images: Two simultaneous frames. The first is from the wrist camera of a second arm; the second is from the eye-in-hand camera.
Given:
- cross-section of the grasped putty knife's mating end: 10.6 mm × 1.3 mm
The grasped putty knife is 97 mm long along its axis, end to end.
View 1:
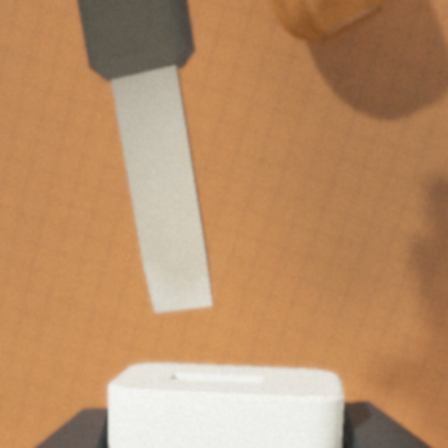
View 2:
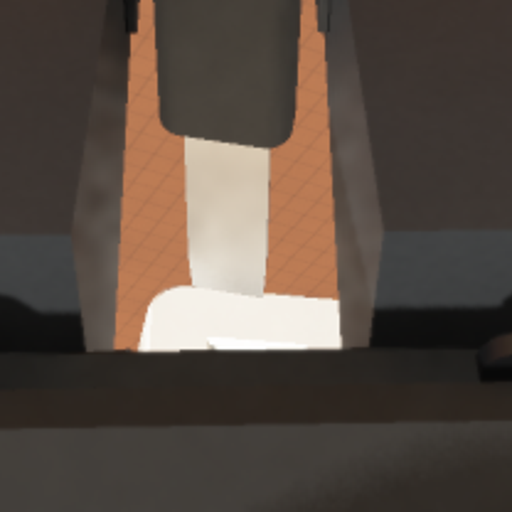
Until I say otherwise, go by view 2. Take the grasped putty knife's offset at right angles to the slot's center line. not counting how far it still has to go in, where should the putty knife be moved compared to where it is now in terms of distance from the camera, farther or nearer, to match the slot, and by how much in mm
nearer, 2 mm
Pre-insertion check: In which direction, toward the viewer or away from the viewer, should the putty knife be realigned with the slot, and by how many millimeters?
Toward the viewer, 2 mm
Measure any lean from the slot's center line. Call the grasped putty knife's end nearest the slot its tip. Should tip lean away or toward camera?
toward
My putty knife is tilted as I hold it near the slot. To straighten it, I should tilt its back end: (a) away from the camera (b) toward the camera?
a
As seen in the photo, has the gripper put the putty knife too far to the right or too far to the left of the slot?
It has put it too far to the left.
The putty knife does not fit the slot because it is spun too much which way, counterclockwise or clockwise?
clockwise
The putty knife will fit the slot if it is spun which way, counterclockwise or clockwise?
counterclockwise
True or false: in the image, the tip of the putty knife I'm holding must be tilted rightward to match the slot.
False
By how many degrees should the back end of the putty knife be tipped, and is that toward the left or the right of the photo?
9.7°, toward the right.
